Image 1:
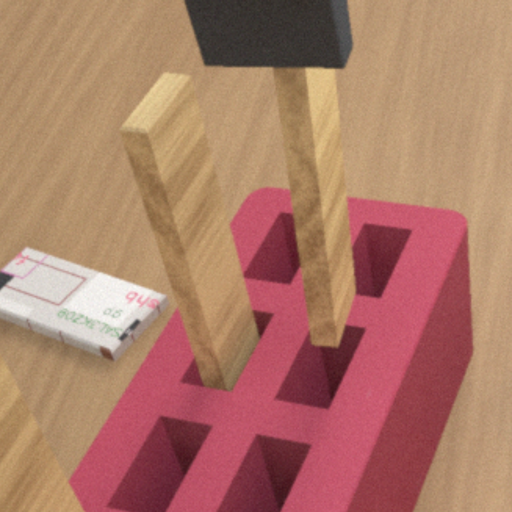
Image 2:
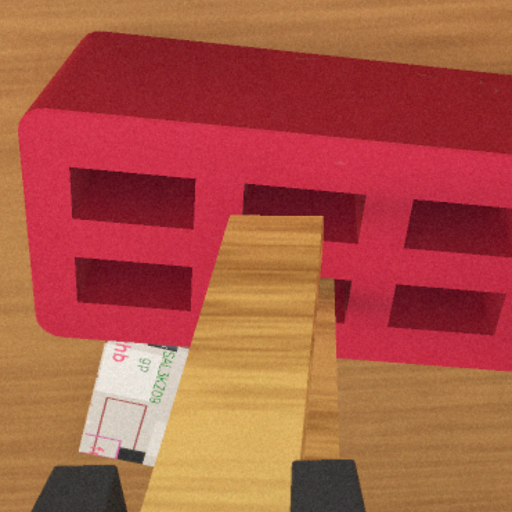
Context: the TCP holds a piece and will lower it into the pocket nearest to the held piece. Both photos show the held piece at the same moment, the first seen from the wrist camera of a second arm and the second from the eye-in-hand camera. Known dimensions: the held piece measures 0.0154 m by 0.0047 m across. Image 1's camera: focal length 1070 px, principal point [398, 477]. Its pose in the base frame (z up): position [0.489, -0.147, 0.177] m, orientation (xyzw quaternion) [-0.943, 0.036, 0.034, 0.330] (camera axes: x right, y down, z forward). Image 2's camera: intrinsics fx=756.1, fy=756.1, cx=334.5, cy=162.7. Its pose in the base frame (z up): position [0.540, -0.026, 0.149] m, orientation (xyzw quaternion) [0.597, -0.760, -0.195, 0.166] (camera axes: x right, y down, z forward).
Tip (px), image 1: [334, 319]
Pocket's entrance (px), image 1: [321, 362]
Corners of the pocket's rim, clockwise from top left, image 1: [314, 319], [366, 328], [328, 409], [273, 399]
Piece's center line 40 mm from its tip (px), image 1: [311, 118]
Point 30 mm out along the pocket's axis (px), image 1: [294, 233]
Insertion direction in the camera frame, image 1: [0.09, 0.62, 0.78]
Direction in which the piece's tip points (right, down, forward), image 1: [0.04, 0.66, 0.75]
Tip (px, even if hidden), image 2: [277, 226]
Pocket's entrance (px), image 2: [302, 214]
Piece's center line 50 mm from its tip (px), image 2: [229, 475]
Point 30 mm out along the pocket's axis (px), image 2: [299, 331]
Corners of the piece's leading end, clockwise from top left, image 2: [233, 216], [320, 217], [320, 236], [235, 235]
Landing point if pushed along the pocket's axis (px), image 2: [279, 202]
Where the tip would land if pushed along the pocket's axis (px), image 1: [339, 348]

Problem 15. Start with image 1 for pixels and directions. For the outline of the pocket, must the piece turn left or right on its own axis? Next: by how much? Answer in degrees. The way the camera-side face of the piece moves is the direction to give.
Left, 8°

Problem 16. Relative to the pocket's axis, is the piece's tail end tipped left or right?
Right

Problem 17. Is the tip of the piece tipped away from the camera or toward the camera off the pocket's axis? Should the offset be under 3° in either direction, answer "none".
none

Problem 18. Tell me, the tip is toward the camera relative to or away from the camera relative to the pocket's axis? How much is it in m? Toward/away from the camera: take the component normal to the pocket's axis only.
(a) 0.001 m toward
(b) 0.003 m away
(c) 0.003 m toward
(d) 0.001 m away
b

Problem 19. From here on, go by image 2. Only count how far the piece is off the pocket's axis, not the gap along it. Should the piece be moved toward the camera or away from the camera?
away from the camera

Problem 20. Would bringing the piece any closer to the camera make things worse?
Yes
